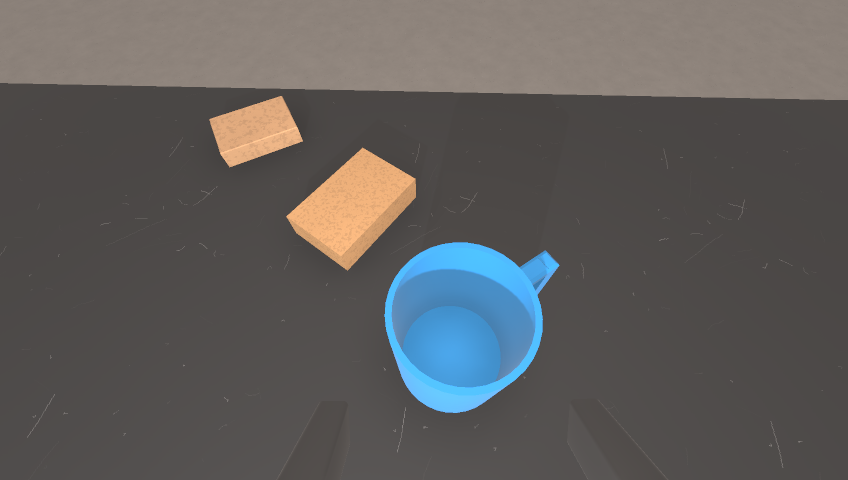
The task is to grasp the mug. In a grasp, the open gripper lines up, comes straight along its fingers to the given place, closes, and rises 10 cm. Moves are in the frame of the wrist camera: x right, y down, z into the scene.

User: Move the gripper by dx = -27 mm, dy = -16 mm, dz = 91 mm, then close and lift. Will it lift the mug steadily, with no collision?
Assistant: Yes.
